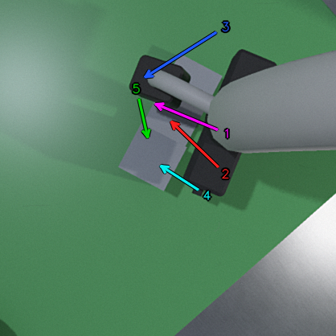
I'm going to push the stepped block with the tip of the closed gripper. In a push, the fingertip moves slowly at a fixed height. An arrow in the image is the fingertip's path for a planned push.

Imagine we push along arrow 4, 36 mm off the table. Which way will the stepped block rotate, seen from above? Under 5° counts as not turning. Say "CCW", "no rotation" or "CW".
CW
